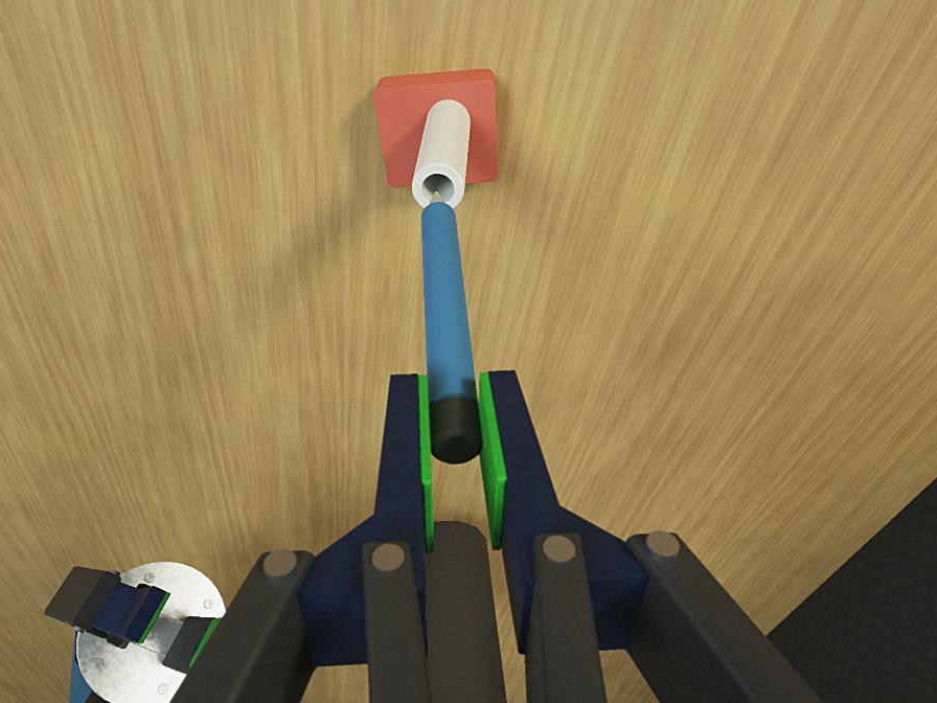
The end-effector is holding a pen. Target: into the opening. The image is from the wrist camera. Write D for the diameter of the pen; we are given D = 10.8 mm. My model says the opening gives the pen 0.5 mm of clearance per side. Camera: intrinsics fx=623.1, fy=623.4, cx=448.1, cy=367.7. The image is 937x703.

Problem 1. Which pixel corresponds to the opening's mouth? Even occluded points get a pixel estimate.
[437, 189]

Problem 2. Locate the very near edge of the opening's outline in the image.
[440, 173]

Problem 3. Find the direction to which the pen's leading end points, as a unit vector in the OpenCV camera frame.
[-0.05, -0.68, 0.73]

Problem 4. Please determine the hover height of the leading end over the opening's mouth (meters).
0.0164 m

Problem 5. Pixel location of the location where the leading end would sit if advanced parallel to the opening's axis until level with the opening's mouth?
[439, 171]

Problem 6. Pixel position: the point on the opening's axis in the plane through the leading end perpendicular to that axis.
[434, 211]

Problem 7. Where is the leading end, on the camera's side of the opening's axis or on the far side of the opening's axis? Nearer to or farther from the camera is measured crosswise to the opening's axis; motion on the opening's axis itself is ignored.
camera's side

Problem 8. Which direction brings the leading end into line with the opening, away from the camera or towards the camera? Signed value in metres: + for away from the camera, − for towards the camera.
+0.0068

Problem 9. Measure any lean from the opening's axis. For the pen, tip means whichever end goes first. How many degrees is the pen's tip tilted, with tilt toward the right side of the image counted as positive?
-6.3°

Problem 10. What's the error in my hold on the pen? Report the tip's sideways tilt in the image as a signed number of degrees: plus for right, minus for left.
-6.3°
